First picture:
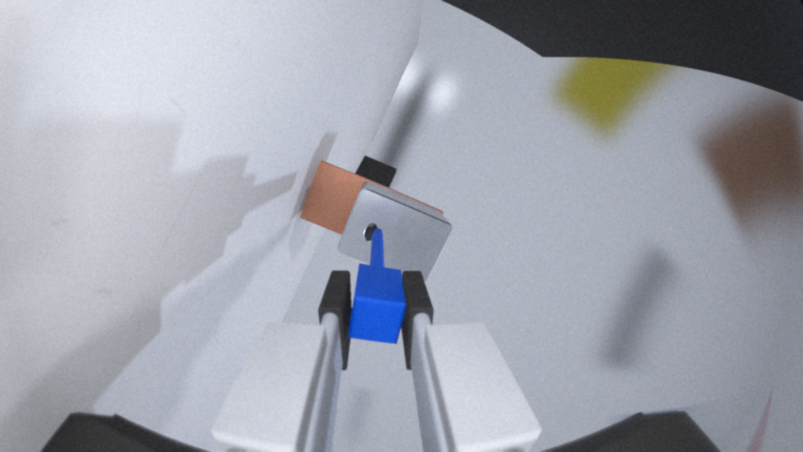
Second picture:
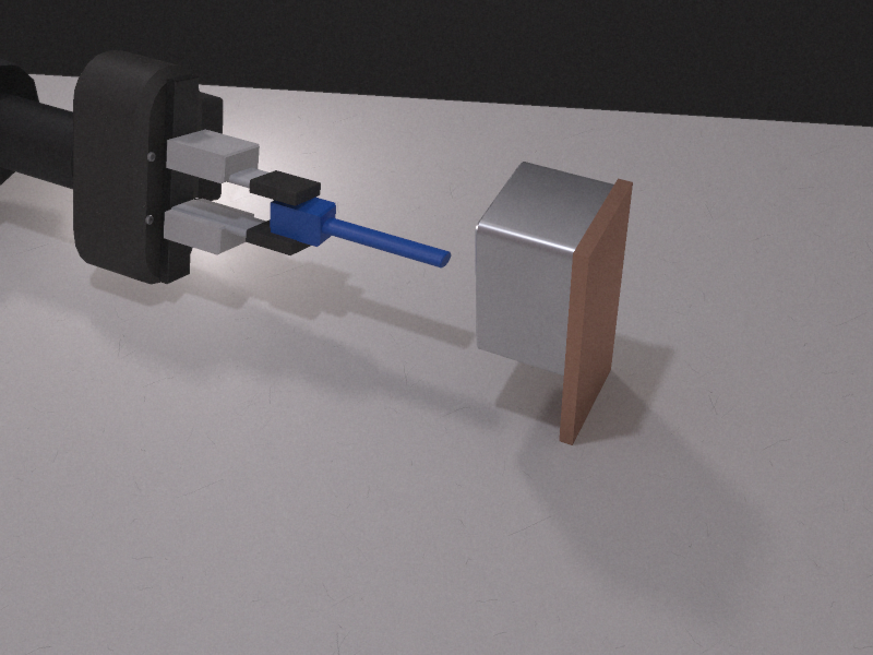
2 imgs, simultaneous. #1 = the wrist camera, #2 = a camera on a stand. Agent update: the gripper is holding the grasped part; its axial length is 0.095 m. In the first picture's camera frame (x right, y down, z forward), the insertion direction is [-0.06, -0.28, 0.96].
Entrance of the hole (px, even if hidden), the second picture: (496, 289)
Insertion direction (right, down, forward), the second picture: [0.90, 0.29, -0.33]
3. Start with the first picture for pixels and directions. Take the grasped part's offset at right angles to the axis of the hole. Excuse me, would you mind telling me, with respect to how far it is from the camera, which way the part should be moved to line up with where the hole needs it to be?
Farther from the camera
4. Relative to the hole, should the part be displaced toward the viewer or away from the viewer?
Away from the viewer
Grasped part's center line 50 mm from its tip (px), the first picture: (376, 268)
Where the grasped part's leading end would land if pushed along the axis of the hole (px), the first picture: (377, 225)
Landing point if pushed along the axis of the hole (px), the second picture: (502, 276)
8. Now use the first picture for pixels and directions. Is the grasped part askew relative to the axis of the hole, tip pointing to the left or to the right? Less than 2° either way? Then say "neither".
neither
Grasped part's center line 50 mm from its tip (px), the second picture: (355, 233)
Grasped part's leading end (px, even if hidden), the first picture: (377, 237)
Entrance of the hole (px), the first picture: (370, 232)
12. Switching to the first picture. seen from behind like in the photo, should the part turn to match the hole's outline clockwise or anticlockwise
clockwise
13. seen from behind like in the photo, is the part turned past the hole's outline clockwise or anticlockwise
anticlockwise
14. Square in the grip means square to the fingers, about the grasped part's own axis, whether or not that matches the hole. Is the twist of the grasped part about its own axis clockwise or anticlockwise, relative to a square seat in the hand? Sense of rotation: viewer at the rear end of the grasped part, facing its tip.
Clockwise
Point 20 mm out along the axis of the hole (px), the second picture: (458, 278)
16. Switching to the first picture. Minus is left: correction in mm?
-5 mm
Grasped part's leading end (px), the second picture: (446, 260)
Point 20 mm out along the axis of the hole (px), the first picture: (370, 241)
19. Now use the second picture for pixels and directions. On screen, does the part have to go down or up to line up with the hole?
Down
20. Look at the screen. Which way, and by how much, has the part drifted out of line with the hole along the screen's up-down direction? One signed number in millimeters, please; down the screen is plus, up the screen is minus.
-7 mm
